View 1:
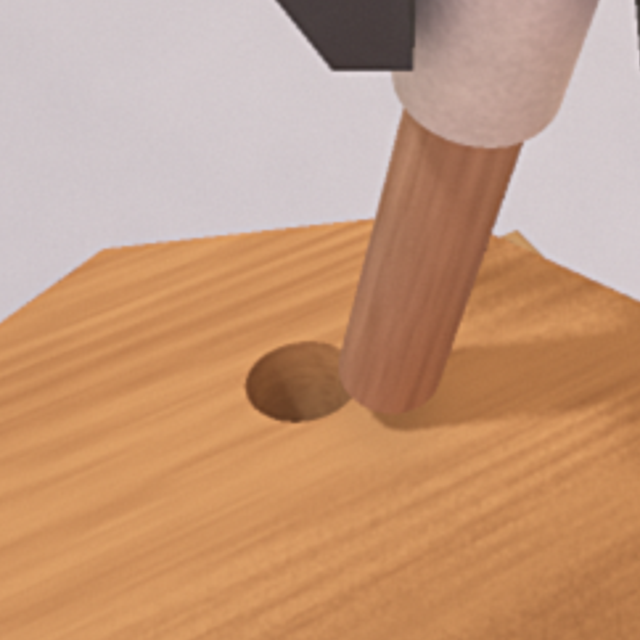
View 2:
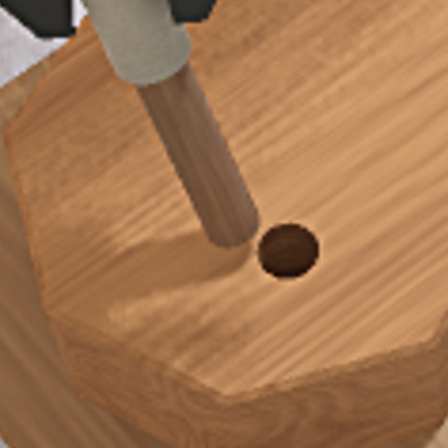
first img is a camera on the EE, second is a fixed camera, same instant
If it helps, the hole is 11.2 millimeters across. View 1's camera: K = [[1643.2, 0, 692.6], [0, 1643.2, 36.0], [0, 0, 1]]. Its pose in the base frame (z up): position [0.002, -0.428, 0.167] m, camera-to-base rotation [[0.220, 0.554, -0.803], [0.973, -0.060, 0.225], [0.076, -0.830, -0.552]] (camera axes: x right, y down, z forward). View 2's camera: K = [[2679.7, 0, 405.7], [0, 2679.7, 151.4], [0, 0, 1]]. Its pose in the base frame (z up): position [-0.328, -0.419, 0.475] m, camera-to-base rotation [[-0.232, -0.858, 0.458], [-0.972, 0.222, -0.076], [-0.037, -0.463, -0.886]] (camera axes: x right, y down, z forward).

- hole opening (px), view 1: (302, 380)
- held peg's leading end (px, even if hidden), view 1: (388, 374)
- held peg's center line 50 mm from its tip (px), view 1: (486, 50)
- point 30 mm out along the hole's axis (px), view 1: (284, 142)
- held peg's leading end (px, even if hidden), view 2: (235, 230)
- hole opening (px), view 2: (288, 251)
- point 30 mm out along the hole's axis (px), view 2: (274, 174)
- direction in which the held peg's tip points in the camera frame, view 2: [0.25, 0.65, 0.72]
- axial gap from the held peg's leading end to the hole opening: 4.0 mm
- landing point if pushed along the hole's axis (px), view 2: (238, 240)
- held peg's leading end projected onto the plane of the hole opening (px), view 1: (389, 403)

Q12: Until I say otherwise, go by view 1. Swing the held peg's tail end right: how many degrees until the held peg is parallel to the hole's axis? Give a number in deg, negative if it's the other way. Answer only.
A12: -9

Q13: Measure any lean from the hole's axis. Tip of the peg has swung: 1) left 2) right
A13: 1

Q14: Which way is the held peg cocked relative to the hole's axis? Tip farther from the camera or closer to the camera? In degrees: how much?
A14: farther, 16°

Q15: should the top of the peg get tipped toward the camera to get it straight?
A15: no

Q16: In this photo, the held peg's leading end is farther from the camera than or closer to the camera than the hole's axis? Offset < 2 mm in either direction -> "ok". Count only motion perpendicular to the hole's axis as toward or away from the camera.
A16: closer

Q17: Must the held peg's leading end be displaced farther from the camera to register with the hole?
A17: yes

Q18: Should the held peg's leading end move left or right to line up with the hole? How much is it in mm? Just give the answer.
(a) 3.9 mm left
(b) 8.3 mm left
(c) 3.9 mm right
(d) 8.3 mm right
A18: b

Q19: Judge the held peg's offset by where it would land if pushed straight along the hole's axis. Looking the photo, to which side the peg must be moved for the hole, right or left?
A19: Left

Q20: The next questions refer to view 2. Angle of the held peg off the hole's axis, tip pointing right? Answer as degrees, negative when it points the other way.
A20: 9

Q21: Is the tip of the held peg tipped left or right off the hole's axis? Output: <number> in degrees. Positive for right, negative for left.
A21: 9

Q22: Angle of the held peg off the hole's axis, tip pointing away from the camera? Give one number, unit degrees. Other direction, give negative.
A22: -16

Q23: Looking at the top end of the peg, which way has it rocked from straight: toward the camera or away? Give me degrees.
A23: Away from the camera, 16°
